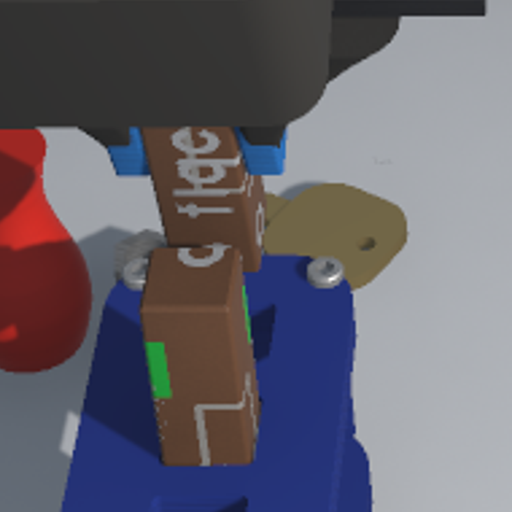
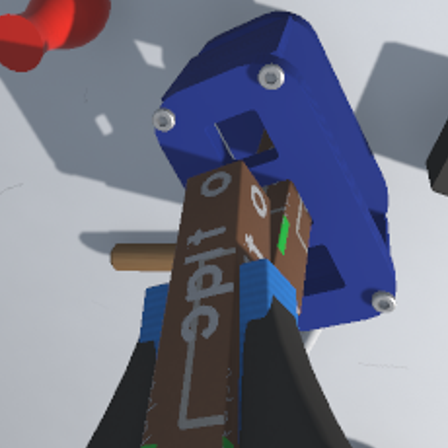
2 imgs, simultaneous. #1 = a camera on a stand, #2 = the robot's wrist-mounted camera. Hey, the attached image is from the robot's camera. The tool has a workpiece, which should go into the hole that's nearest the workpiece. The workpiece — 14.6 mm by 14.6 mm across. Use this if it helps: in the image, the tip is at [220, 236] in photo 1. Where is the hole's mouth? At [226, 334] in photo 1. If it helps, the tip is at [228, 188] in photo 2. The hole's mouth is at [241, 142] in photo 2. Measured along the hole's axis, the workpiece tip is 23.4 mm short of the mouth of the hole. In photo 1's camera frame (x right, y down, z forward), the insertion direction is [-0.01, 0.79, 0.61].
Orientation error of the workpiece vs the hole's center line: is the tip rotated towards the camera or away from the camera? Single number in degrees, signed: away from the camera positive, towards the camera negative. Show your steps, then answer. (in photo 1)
If it were straight, the workpiece would be seen about 47° from end-on
It's seen about 33° from end-on
Its rear end leans 47 - 33 = 14° towards the camera, so its tip points away from the camera
=> 14
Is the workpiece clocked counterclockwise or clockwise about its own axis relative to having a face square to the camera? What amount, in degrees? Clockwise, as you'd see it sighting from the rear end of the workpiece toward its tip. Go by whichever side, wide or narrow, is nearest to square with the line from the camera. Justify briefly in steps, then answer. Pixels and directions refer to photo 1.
Across its tip, its midline runs from [180, 236] to [259, 237]
Square to the camera, that would run from [181, 245] to [259, 228]
So it's rolled about 15° clockwise
=> 15 deg clockwise
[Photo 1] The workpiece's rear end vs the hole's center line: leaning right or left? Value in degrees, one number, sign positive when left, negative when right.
2
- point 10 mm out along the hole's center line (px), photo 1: [221, 293]
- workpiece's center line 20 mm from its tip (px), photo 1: [206, 171]
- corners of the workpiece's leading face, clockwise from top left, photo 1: [184, 203], [263, 203], [256, 270], [176, 270]
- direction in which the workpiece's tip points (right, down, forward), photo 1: [-0.03, 0.62, 0.79]
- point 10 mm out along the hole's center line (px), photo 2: [234, 161]
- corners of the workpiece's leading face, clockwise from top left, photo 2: [190, 178], [240, 160], [267, 198], [217, 214]
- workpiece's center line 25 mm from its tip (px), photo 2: [220, 278]
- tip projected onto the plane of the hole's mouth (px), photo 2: [245, 142]
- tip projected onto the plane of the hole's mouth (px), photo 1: [233, 335]
